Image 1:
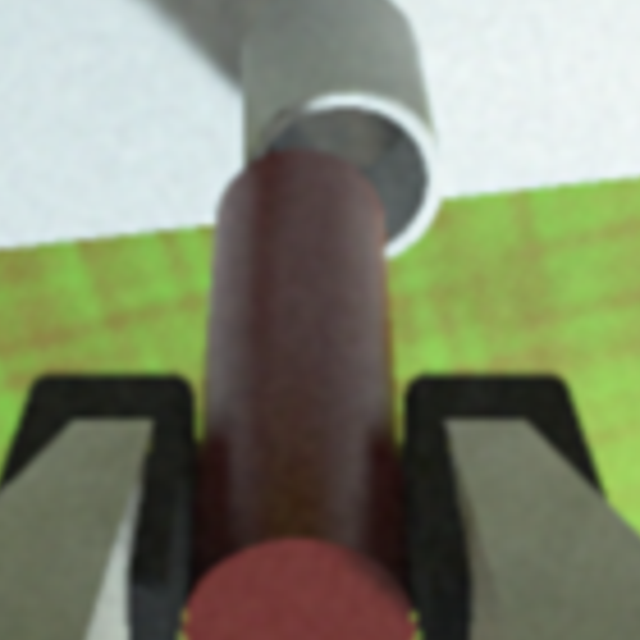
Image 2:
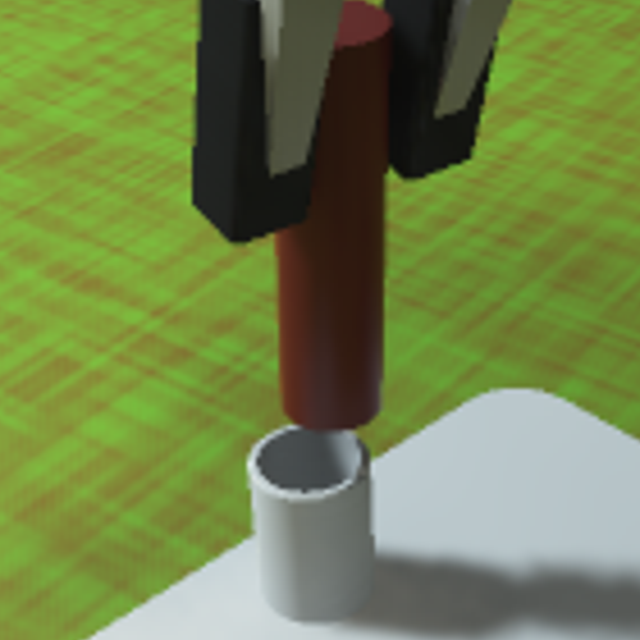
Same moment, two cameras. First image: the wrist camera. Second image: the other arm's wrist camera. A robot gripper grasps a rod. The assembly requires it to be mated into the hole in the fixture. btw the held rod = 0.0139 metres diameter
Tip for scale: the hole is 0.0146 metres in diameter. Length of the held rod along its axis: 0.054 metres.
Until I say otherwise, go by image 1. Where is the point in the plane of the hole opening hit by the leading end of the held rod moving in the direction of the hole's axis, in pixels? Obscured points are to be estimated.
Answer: (296, 178)
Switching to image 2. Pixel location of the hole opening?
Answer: (308, 458)
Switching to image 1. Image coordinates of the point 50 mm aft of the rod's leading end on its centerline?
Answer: (299, 596)
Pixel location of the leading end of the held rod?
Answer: (299, 226)
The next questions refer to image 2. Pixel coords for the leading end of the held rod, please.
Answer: (331, 401)
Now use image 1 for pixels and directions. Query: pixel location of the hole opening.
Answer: (343, 183)
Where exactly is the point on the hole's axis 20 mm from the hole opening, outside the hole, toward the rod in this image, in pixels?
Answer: (355, 304)
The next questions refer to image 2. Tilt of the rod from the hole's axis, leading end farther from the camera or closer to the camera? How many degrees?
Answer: Farther, 0.6 deg
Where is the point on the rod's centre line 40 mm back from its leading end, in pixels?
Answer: (329, 132)
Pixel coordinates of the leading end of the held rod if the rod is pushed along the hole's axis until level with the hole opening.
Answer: (334, 448)
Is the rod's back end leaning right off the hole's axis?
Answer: Yes
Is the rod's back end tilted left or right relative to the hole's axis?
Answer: Right
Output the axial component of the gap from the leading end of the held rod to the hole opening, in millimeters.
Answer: 8.3 mm
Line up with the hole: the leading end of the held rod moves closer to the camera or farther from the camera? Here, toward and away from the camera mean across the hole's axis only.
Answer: Closer
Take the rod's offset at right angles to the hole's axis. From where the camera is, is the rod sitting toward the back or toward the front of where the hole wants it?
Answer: back
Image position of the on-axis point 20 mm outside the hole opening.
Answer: (300, 339)
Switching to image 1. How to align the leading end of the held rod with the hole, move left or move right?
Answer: Right
